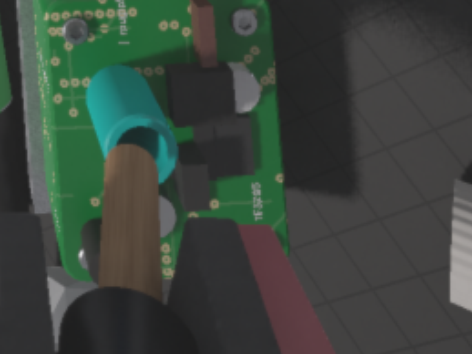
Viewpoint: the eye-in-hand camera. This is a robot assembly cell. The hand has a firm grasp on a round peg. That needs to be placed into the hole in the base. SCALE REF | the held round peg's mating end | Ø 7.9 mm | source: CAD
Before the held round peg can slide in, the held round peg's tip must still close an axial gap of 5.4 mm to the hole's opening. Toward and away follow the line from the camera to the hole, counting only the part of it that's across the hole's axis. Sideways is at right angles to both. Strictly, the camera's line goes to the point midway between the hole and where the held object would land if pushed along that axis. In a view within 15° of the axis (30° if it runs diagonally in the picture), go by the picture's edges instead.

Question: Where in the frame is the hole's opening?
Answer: [141, 152]
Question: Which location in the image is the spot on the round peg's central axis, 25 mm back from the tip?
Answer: [129, 315]
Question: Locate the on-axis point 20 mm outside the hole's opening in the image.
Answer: [179, 244]
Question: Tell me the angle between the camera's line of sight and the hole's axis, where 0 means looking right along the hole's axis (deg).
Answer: 33.1°
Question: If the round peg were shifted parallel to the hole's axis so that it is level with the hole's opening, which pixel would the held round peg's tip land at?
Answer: [123, 147]
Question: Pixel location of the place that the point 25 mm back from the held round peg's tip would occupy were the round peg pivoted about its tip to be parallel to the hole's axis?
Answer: [182, 301]
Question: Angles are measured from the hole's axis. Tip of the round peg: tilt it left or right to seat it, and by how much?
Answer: Left by 15.3°
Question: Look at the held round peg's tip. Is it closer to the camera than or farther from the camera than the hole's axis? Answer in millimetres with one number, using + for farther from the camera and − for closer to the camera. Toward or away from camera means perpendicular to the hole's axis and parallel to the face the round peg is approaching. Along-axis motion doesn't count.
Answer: -2
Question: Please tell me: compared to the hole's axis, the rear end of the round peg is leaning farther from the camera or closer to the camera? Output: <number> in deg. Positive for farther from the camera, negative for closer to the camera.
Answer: 0.4
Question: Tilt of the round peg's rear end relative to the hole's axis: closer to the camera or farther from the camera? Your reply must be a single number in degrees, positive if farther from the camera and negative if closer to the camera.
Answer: 0.4
